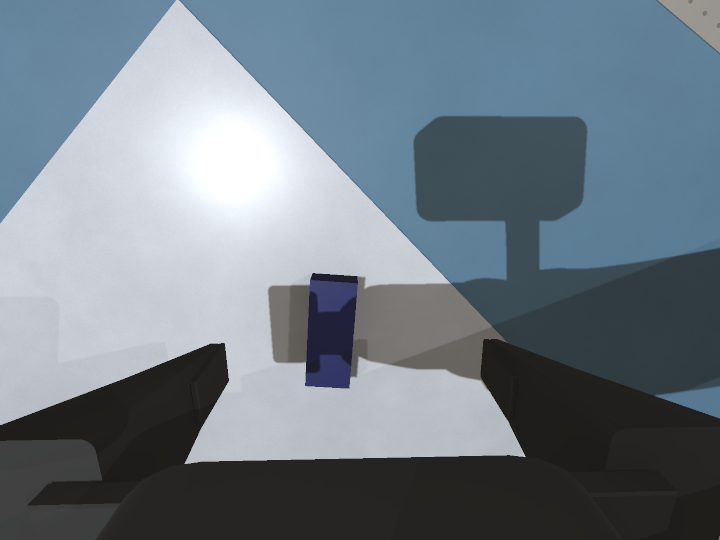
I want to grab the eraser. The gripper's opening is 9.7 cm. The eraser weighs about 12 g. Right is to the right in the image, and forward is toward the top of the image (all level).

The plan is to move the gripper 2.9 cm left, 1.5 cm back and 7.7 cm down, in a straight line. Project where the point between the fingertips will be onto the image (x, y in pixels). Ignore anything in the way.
(305, 319)

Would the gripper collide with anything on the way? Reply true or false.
true

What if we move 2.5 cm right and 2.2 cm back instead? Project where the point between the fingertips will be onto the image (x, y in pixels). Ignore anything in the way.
(417, 410)

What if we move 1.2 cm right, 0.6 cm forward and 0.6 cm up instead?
(386, 351)
